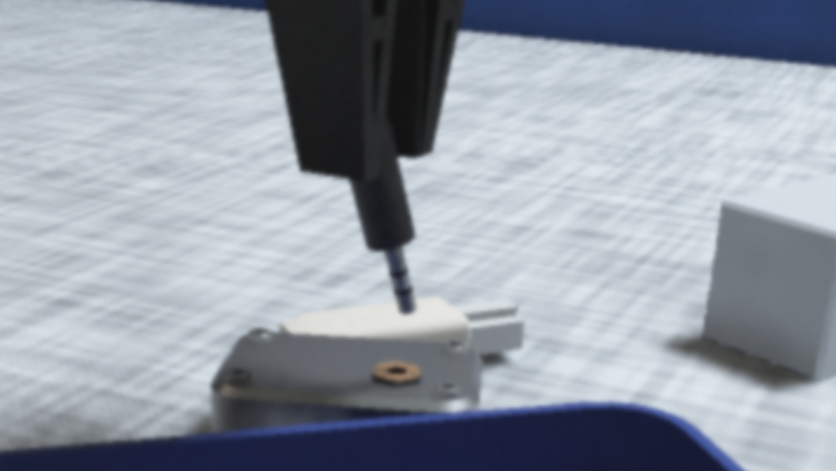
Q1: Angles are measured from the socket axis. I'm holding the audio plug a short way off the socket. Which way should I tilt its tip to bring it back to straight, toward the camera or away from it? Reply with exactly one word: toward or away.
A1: toward
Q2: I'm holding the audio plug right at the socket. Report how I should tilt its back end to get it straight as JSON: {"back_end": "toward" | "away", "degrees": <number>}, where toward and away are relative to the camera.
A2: {"back_end": "away", "degrees": 5}
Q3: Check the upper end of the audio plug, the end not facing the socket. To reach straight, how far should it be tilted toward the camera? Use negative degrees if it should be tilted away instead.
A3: -5°
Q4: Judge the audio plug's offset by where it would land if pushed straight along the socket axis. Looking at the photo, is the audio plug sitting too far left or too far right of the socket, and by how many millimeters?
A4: Too far right, 2 mm
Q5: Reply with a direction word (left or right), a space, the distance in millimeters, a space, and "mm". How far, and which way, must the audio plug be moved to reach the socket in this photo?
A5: left 2 mm
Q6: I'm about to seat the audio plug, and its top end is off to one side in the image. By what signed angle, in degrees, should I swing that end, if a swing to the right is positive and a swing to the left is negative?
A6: 15°
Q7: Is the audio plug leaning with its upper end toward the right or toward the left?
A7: Its upper end is leaning toward the left.
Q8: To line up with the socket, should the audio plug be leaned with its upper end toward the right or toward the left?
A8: Its upper end should be leaned toward the right.
